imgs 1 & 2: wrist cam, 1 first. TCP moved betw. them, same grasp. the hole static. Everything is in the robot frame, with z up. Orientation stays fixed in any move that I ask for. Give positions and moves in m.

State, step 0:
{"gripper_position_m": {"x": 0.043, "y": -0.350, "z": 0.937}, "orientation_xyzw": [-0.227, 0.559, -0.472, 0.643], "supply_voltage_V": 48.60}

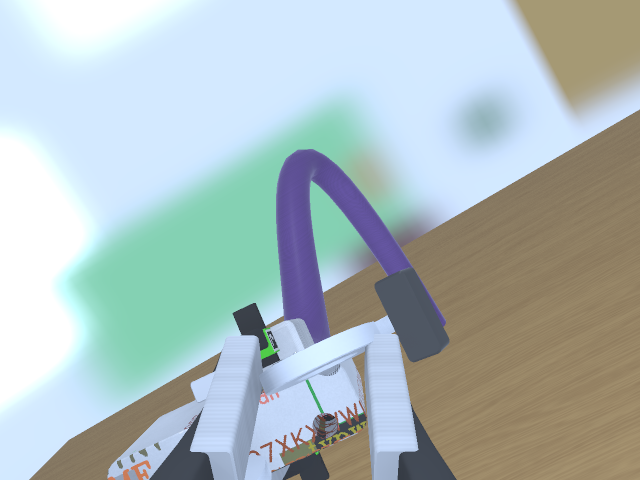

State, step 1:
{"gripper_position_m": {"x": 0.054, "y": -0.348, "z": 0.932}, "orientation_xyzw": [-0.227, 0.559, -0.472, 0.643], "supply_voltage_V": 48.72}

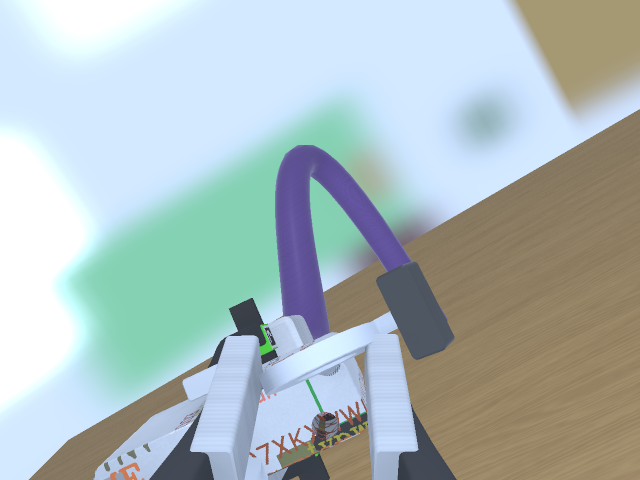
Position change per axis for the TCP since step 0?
{"x": 0.011, "y": 0.002, "z": -0.005}

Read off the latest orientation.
[-0.227, 0.559, -0.472, 0.643]
